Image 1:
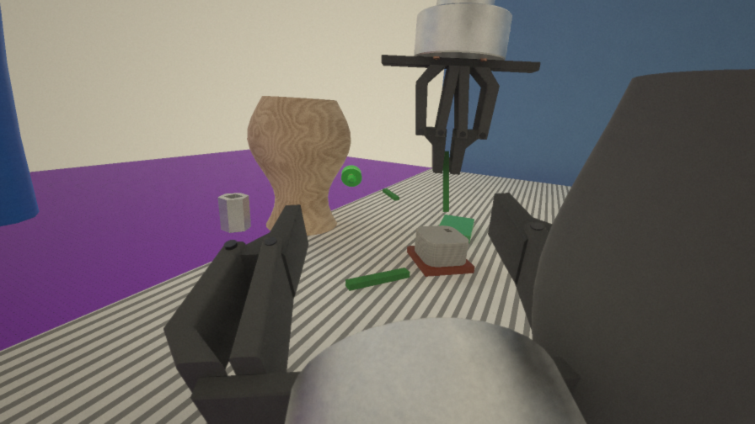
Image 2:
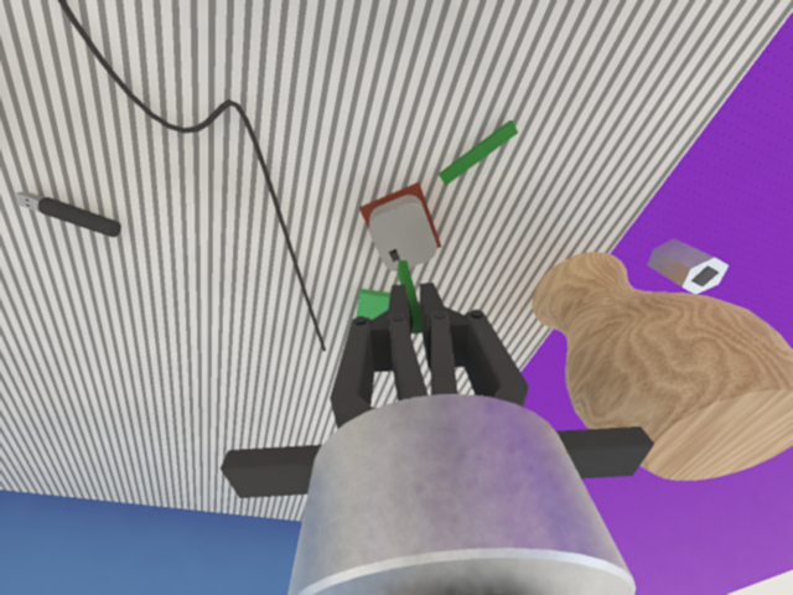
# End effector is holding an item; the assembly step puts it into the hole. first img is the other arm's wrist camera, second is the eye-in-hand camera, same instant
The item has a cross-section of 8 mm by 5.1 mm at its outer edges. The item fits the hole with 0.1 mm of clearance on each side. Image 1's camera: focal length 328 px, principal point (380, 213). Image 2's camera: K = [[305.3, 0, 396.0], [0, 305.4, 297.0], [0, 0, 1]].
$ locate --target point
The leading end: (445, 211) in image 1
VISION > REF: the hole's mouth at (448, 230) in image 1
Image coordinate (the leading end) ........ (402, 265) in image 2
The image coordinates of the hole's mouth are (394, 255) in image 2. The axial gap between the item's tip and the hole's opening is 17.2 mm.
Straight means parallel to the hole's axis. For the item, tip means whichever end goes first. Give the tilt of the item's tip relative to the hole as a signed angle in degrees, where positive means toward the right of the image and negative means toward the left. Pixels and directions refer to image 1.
+7°
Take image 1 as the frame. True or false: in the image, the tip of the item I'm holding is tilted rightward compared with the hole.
True
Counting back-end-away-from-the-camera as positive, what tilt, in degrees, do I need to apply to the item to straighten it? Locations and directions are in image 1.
-9 degrees
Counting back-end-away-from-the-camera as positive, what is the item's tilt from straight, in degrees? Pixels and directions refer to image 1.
9 degrees
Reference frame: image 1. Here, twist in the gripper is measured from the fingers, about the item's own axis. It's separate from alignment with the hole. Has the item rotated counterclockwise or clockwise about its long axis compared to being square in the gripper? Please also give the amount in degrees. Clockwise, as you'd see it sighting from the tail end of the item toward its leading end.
clockwise, 9 deg
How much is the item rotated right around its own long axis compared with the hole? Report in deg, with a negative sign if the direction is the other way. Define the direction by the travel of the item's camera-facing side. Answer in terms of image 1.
-27
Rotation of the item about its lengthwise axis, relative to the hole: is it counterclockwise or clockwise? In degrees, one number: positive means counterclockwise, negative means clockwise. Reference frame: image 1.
-27
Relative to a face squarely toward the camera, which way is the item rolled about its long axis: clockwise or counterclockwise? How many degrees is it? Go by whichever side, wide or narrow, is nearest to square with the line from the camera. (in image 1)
Hard to tell from this view: somewhere between 16 deg clockwise and 33 deg counterclockwise. I'd look again from closer, or from another side.
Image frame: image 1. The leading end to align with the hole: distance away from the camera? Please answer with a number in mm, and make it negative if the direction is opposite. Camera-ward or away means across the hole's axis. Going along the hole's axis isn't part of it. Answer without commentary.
1.7
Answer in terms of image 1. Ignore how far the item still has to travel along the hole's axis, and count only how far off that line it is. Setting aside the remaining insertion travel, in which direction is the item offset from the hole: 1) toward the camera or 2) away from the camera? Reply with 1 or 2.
1
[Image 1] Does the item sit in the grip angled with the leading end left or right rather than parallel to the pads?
right
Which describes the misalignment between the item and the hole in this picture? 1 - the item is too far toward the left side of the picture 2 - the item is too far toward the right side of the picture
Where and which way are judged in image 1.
1
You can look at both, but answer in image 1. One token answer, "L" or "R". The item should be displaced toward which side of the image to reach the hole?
R
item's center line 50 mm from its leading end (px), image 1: (446, 152)
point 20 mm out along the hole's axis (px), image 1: (450, 208)
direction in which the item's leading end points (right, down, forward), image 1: [0.02, 0.99, 0.13]
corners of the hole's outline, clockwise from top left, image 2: (388, 251), (396, 248), (400, 259), (393, 262)
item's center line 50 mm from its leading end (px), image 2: (417, 327)
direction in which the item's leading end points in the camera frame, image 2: [-0.13, -0.67, 0.73]
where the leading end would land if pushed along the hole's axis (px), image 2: (400, 253)
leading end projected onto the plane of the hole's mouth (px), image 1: (443, 230)
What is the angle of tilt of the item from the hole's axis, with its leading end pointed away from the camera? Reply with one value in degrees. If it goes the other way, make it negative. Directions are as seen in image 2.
-10
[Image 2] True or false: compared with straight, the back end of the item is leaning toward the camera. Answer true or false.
false
